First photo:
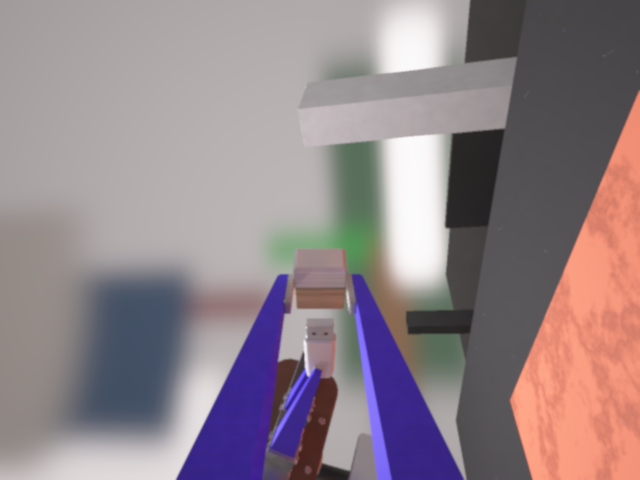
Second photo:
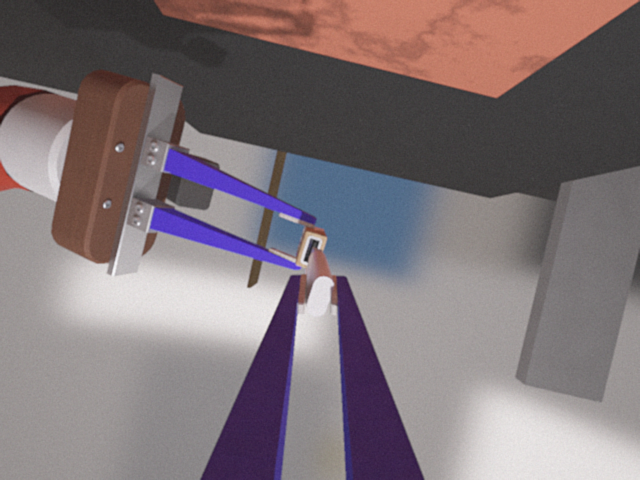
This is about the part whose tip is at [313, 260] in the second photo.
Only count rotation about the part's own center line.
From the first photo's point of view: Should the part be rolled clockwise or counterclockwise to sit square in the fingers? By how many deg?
16° clockwise

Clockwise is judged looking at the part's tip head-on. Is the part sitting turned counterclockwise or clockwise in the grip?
counterclockwise
